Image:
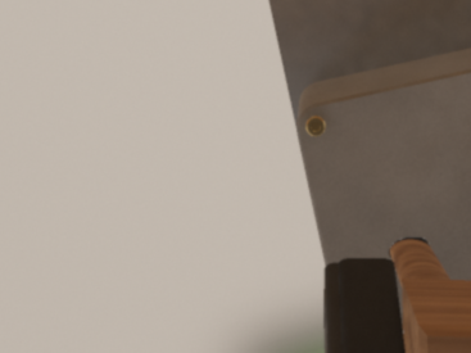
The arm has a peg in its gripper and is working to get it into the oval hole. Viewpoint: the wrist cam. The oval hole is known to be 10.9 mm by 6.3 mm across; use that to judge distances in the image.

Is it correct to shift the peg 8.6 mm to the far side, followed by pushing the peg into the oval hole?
Not yet. Tilt the peg's back end 11.4 deg to the far side, pivoting on its tip. Twist it 12.6 deg counterclockwise, as seen from its back end. Then make that move, and slide it straight in.
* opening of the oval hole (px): [409, 249]
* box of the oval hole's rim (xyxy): [389, 236, 430, 262]
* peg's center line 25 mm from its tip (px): [422, 276]
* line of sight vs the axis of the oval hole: 22.4 deg
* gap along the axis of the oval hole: 22.1 mm
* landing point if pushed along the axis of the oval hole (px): [400, 217]
